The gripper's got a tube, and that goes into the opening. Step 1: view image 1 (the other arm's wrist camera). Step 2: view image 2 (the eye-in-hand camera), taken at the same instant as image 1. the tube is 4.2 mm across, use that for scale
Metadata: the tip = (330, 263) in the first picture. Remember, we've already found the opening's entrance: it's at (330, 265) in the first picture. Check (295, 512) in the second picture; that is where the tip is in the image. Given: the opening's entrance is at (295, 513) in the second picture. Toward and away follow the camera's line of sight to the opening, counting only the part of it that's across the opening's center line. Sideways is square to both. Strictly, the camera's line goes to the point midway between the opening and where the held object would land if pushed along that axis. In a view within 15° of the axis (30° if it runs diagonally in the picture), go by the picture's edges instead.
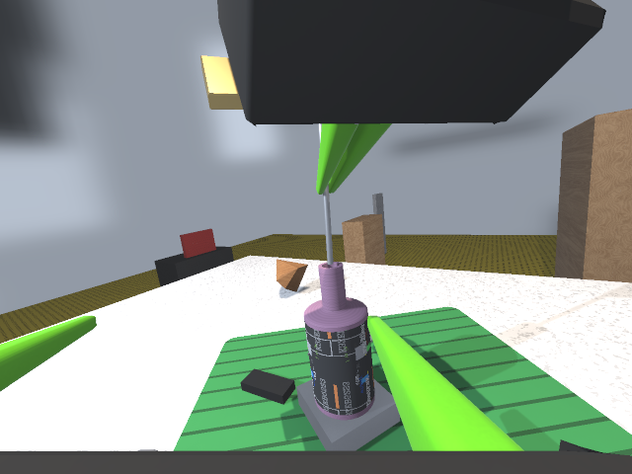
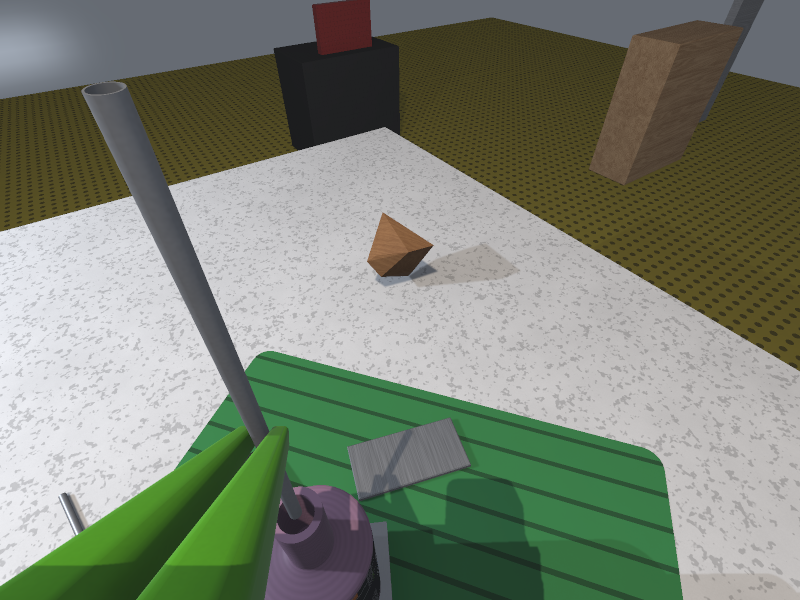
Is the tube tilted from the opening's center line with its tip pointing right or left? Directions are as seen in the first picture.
Left
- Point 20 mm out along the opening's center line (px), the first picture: (327, 237)
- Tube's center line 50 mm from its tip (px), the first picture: (325, 192)
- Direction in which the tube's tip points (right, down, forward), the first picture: [0.07, 0.98, 0.19]
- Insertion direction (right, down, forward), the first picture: [0.11, 0.98, 0.18]
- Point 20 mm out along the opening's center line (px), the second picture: (283, 489)
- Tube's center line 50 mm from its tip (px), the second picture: (264, 442)
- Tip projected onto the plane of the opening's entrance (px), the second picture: (296, 513)
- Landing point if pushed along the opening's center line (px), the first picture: (330, 265)
